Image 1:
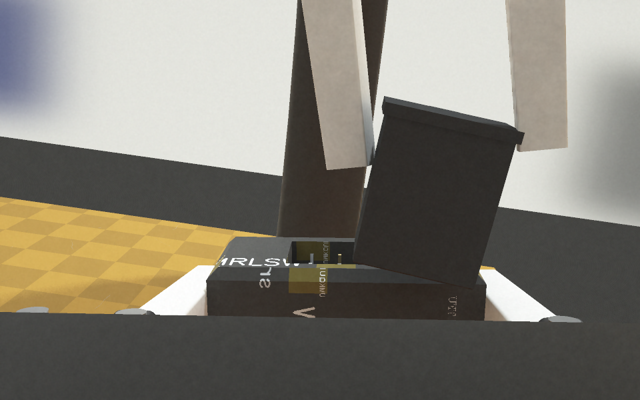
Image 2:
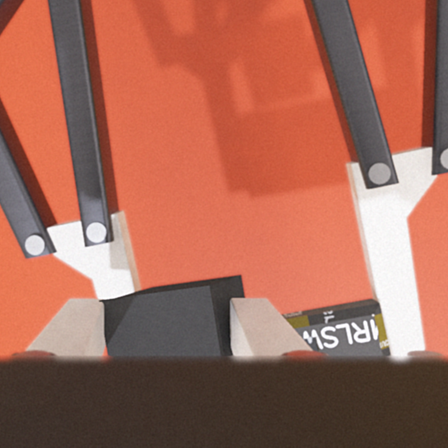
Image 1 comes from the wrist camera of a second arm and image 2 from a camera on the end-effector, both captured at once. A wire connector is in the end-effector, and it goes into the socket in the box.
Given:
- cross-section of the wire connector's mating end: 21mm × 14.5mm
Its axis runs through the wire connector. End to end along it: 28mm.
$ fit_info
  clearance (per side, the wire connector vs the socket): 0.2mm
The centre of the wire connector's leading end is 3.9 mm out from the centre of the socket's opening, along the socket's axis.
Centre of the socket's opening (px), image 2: [275, 377]
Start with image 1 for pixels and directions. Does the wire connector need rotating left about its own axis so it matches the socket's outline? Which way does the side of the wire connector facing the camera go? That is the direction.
No
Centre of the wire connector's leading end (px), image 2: [201, 312]
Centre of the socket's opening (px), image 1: [339, 252]
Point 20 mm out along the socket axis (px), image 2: [276, 396]
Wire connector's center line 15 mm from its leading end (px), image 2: [180, 322]
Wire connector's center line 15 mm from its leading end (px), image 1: [431, 183]
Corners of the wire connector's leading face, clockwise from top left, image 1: [354, 238], [462, 263], [473, 290], [352, 262]
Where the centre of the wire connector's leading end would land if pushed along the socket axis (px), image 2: [203, 310]
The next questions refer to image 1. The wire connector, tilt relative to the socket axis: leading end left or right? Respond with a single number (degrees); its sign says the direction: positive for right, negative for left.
-12
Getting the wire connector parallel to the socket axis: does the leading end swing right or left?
Right
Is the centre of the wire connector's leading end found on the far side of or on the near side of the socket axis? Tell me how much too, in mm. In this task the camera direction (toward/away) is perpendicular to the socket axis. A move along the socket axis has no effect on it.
17 mm to the near side
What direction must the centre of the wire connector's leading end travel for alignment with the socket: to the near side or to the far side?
Far side
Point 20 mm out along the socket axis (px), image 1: [340, 158]
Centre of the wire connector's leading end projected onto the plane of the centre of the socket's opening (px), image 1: [409, 283]
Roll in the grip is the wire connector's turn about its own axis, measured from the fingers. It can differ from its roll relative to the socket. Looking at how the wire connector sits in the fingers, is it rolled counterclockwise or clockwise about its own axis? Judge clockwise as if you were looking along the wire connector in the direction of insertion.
Counterclockwise
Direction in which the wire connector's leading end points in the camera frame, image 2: [0.37, -0.02, 0.93]
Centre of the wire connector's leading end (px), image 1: [410, 263]
